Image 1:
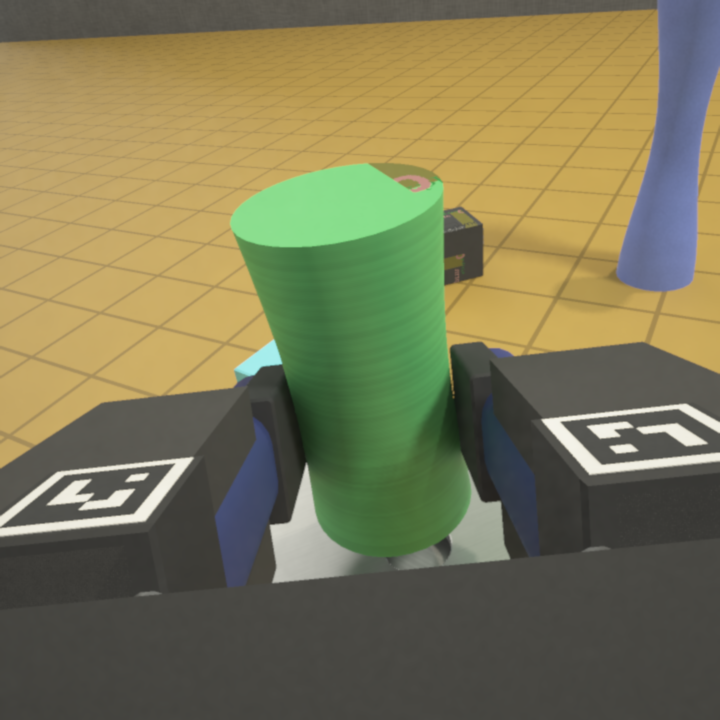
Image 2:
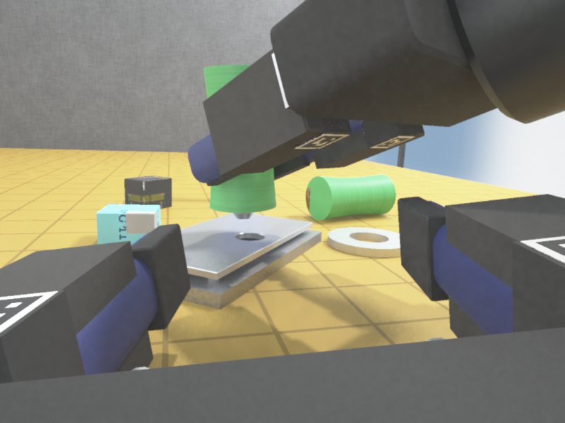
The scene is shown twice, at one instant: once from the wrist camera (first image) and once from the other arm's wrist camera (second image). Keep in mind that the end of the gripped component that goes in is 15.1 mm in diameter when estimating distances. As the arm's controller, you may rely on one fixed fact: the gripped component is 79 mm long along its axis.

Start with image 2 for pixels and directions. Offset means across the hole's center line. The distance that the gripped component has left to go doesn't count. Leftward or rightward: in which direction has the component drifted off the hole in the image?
Leftward

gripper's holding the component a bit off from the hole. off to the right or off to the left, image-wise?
to the left

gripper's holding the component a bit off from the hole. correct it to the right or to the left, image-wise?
to the right

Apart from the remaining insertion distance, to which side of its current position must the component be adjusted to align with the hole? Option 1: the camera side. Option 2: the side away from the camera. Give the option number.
2

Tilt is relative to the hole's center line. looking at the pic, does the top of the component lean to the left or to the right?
left

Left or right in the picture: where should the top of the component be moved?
Right
